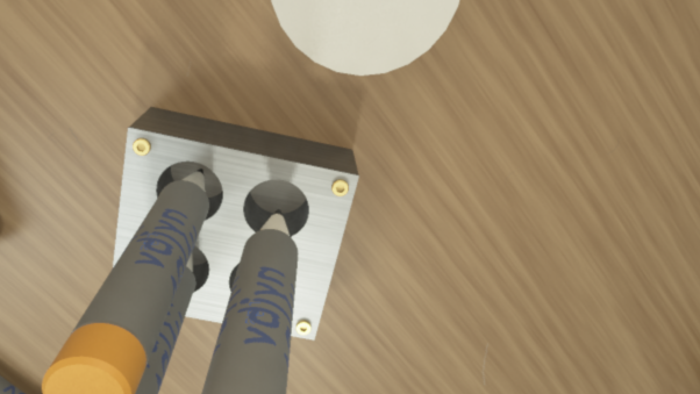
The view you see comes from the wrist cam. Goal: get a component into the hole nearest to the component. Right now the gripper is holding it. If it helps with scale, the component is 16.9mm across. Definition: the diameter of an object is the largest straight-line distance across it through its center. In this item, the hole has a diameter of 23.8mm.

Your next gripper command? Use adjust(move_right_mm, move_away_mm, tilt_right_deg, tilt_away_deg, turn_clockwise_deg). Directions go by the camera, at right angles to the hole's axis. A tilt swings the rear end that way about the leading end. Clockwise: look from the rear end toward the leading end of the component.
adjust(-0.9, -0.2, 2, 1, 0)
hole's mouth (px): [276, 210]
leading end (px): [278, 211]
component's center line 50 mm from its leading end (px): [265, 284]
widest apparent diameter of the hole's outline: 66 px
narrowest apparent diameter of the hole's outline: 60 px
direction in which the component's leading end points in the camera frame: [0.03, -0.35, 0.94]
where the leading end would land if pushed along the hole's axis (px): [278, 211]
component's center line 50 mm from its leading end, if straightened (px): [269, 286]
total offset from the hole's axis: 0.9 mm
